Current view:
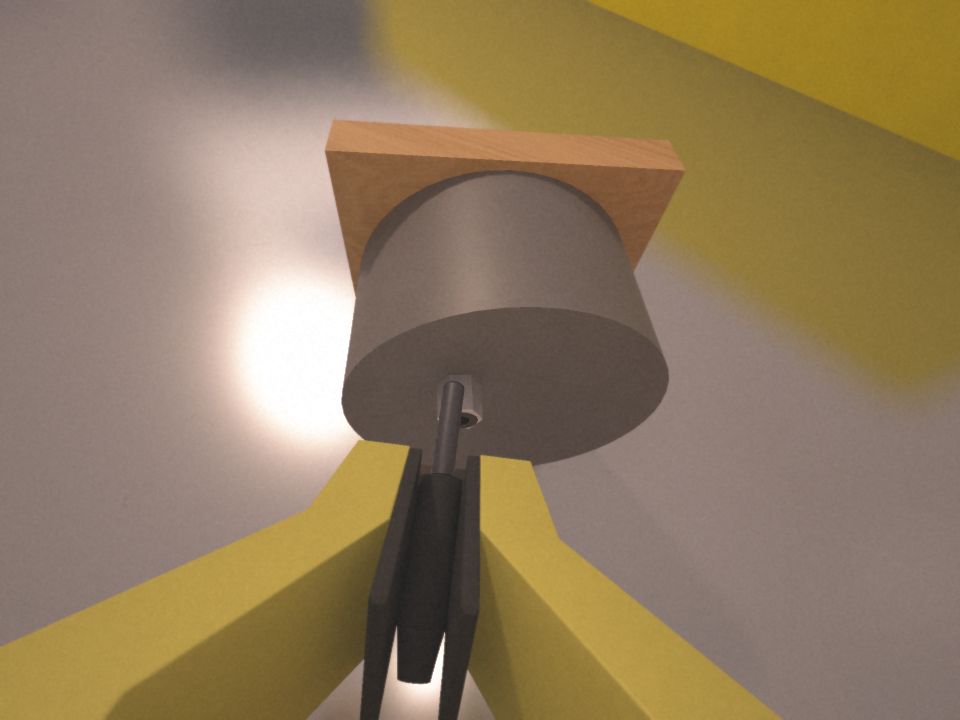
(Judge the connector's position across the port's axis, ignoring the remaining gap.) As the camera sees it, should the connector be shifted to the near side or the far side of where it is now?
the far side

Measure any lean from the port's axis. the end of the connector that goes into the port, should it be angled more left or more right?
left

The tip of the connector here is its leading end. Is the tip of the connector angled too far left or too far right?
Too far right

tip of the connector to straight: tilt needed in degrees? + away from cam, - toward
+7.6°

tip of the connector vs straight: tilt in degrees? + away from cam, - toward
-7.6°

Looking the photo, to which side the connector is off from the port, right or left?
Left

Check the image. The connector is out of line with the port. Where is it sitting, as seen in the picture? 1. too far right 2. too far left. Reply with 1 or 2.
2
